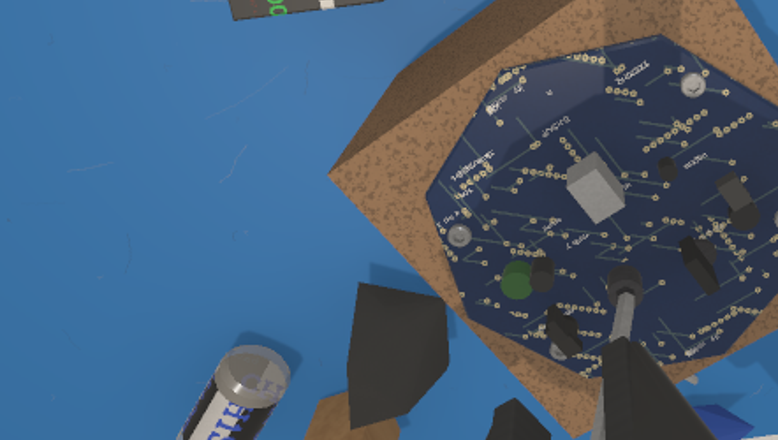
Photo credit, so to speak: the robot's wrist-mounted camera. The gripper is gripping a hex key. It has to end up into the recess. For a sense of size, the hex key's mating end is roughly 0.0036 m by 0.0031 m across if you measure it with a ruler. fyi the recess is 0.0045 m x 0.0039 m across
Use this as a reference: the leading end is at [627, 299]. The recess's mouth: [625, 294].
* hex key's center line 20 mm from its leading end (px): [615, 362]
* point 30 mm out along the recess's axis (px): [636, 405]
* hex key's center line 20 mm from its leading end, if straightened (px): [634, 370]
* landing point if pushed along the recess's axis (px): [626, 288]
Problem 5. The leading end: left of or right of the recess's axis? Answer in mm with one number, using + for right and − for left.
+0.2
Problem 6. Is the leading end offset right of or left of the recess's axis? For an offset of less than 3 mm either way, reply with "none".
none
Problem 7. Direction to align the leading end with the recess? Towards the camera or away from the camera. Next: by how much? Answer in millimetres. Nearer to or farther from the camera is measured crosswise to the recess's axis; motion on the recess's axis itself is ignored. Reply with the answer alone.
1.7 mm away
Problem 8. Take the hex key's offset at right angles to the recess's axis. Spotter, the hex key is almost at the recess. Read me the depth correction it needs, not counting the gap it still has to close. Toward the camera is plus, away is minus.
-1.7 mm
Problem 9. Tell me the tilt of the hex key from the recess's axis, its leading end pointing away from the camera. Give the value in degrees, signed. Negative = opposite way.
+5
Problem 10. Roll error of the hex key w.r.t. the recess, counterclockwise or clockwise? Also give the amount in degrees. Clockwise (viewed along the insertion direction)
Can't tell exactly from this view: somewhere between 25° clockwise and 4° counterclockwise. I'd look again from closer, or from another side.
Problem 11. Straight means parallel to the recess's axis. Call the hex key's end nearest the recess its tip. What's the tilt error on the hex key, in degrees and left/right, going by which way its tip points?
9° right
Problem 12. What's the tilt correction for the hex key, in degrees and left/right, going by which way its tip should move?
9° left
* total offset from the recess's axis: 1.7 mm
